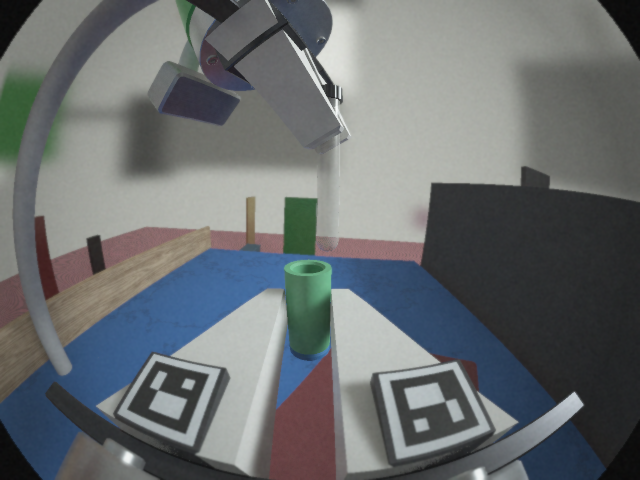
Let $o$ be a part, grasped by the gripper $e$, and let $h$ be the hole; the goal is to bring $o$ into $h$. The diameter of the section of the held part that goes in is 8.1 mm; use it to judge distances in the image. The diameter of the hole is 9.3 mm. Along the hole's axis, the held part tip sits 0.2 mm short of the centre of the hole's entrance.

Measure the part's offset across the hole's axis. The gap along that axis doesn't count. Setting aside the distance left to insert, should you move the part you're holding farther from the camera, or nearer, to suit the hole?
Nearer

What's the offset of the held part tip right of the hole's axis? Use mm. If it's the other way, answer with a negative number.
6

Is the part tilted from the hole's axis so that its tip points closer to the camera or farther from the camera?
Closer

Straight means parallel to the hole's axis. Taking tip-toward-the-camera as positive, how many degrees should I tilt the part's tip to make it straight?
-2 degrees
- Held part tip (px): x=327, y=250
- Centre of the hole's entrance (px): x=307, y=267
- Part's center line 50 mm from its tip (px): x=329, y=117
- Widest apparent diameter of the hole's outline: 30 px
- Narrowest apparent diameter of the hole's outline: 10 px
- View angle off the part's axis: 76 degrees
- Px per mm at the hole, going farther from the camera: 1.1
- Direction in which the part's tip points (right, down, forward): [-0.01, 0.98, 0.19]
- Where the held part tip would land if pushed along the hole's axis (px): x=327, y=251
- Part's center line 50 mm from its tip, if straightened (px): x=327, y=115
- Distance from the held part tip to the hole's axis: 18 mm
